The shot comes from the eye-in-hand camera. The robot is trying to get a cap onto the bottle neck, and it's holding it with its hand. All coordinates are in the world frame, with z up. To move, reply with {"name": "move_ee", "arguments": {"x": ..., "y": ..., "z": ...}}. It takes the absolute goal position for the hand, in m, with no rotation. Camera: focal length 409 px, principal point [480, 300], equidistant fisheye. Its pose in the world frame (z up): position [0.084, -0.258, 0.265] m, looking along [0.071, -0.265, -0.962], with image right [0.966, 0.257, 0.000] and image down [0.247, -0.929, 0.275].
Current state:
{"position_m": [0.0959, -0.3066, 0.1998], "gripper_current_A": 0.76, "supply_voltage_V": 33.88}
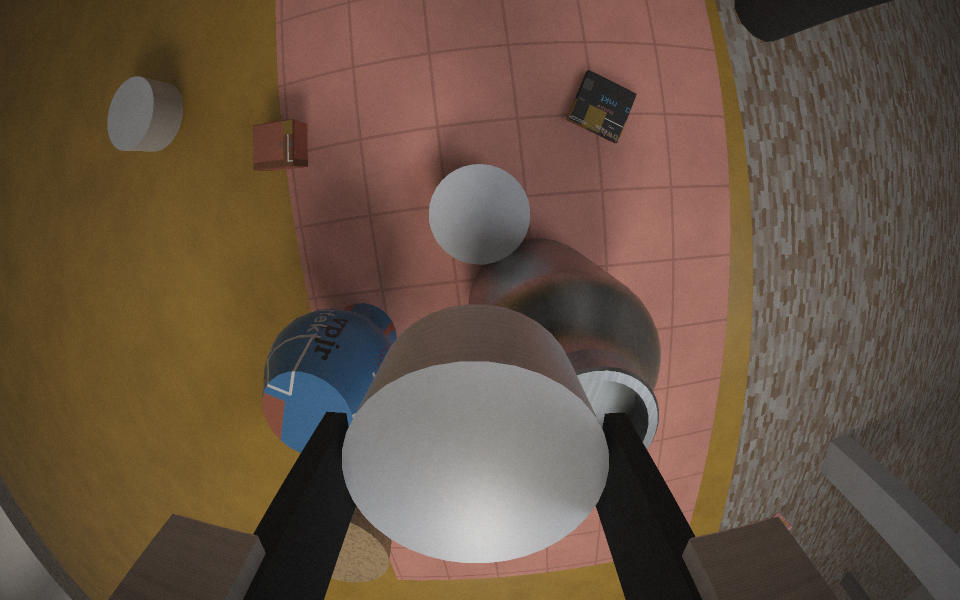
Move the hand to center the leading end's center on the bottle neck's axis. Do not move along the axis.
{"name": "move_ee", "arguments": {"x": 0.1336, "y": -0.3158, "z": 0.1998}}

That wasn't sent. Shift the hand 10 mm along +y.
{"name": "move_ee", "arguments": {"x": 0.0959, "y": -0.2966, "z": 0.1998}}
